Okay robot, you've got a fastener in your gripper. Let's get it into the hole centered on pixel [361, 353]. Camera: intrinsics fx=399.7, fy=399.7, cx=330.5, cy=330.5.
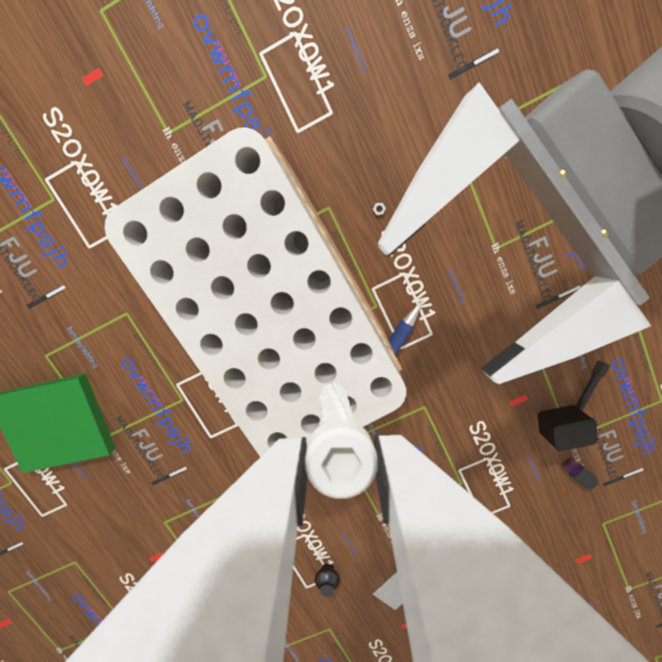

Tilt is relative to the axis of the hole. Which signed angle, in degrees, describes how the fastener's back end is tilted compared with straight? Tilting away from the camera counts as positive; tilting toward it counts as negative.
-11°
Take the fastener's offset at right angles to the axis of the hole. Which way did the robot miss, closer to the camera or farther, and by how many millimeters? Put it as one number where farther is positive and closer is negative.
+3.4 mm
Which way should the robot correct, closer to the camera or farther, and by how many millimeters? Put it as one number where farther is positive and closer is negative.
-3.4 mm
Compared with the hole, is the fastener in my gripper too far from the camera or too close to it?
It's too far from the camera.
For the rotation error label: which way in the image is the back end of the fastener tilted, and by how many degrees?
Right, 3°
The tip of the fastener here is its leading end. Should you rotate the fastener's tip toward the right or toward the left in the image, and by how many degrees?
Toward the right, 3°
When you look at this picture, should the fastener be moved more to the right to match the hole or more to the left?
right
